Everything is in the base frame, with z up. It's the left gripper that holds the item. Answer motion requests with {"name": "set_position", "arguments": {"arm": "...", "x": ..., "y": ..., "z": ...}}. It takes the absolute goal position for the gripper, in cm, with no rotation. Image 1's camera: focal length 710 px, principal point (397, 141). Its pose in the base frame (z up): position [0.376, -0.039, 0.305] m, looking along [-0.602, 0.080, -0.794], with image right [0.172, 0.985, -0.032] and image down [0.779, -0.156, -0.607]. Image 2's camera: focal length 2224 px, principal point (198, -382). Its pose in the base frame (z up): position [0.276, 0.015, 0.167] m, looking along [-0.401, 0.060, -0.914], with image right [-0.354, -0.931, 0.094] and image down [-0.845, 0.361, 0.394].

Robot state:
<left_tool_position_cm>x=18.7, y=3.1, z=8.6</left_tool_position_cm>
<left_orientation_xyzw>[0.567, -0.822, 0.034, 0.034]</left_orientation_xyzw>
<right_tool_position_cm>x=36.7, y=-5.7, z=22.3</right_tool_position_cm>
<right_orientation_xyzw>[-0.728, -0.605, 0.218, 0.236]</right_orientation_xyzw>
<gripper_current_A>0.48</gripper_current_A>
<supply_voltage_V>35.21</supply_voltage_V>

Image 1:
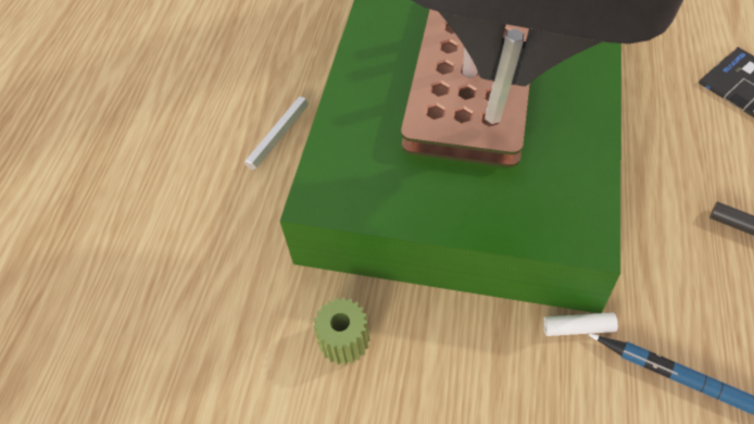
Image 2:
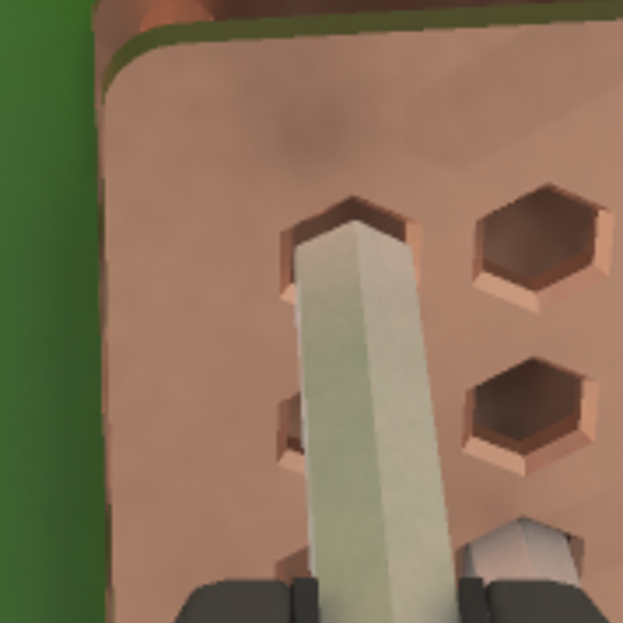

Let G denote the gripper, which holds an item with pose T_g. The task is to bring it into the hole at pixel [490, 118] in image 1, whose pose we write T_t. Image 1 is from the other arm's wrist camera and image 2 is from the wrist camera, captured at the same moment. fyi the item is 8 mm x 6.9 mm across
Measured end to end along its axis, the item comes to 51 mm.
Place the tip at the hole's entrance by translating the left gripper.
{"name": "set_position", "arguments": {"arm": "left", "x": 18.1, "y": 3.2, "z": 7.9}}

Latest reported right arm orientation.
[-0.728, -0.605, 0.218, 0.236]

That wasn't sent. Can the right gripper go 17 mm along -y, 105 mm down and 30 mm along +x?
{"name": "set_position", "arguments": {"arm": "right", "x": 39.7, "y": -7.4, "z": 11.8}}
